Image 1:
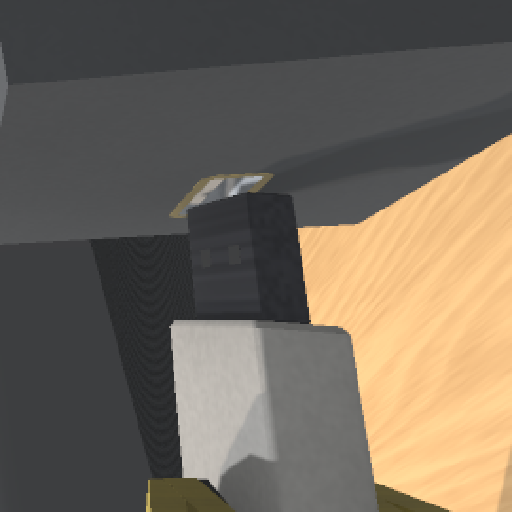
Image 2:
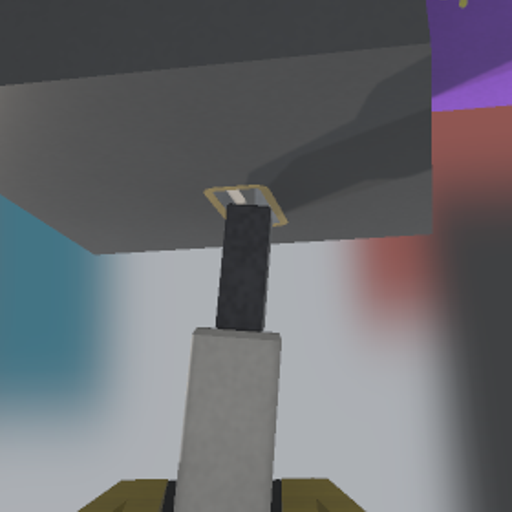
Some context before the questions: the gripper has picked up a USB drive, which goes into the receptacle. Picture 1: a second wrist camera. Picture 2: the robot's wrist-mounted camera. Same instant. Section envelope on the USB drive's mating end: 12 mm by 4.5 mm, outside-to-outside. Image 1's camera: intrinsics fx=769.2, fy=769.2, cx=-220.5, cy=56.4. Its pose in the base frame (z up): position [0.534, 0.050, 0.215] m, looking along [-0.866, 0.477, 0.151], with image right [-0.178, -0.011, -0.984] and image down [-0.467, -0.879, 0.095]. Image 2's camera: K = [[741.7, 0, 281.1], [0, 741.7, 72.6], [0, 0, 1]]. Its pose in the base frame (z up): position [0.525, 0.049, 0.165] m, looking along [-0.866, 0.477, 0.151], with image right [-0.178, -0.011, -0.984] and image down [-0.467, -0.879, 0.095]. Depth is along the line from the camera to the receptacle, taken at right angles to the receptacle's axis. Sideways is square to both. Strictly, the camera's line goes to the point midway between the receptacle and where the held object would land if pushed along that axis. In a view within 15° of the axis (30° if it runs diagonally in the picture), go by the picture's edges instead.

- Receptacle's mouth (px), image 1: [217, 196]
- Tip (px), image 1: [235, 201]
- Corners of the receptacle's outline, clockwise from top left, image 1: [210, 179], [264, 175], [224, 212], [177, 215]
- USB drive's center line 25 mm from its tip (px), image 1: [267, 470]
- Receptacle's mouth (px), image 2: [248, 208]
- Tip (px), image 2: [251, 213]
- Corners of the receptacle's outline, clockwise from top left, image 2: [211, 191], [258, 187], [280, 223], [239, 225]
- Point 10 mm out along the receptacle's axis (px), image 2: [247, 300]
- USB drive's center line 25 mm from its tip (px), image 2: [229, 472]
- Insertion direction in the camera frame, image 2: [-0.01, -0.88, 0.48]
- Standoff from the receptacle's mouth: 1 mm
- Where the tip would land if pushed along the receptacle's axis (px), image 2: [251, 201]
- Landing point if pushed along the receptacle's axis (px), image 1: [231, 190]
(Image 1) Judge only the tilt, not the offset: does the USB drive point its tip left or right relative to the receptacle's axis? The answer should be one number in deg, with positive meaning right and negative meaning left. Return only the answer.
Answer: +9
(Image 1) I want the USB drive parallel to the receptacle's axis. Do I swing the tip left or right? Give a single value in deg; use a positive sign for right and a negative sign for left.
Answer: -9
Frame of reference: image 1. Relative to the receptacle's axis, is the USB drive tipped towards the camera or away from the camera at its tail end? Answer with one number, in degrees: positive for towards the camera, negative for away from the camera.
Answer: -6
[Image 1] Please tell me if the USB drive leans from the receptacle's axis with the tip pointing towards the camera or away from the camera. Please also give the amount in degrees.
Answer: Towards, 6°
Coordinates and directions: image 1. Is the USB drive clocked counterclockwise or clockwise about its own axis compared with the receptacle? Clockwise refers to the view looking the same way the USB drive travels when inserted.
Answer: Clockwise
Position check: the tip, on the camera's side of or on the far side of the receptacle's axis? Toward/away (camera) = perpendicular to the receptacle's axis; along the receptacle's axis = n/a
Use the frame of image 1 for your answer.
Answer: Camera's side
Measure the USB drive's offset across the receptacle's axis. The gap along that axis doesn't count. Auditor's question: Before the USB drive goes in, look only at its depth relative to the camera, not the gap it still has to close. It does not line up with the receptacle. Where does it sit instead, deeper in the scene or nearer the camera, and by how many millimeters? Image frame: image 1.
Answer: Nearer the camera, 2 mm
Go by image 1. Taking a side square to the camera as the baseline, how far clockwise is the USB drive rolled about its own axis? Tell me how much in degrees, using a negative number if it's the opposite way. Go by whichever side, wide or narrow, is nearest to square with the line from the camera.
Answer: +30
